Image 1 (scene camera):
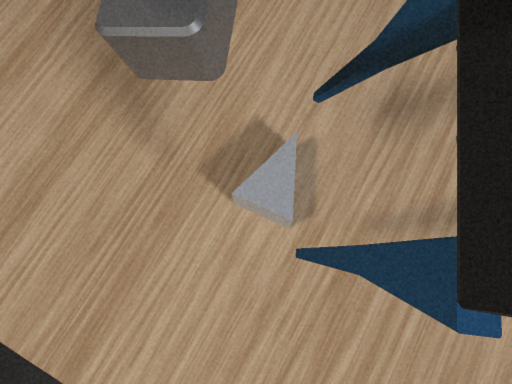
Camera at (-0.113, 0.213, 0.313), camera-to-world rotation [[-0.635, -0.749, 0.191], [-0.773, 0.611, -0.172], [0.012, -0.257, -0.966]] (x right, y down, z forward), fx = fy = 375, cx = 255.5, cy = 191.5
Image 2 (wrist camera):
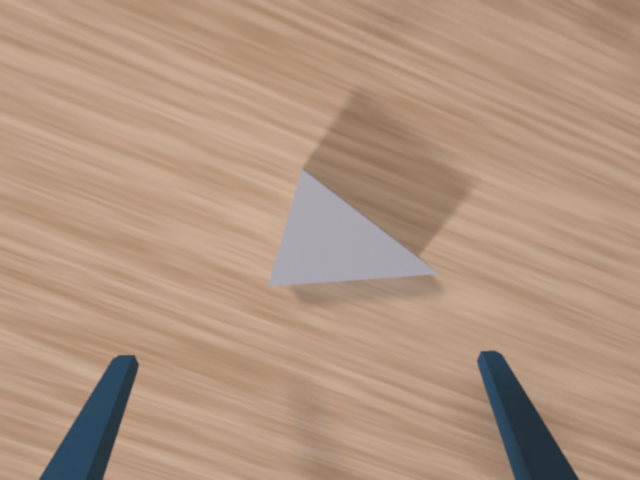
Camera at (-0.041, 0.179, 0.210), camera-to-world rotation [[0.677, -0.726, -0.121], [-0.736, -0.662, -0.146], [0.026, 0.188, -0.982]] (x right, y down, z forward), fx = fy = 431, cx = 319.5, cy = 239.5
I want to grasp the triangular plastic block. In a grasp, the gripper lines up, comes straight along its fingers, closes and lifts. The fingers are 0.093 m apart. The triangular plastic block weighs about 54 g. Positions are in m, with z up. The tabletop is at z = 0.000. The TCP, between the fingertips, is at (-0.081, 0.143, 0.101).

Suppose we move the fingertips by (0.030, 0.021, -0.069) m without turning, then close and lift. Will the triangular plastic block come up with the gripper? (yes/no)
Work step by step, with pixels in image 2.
Open fingertips: (207, 200) and (432, 200)
Their height above the table: 0.032 m
Way in: clear.
The fingers overlap it by 0.004 m from their tips.
They meet a corner or a slope.
That's too steep for friction to hold.
Answer: no

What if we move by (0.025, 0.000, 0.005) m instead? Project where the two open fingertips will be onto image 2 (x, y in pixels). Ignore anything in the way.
(192, 299) and (556, 296)
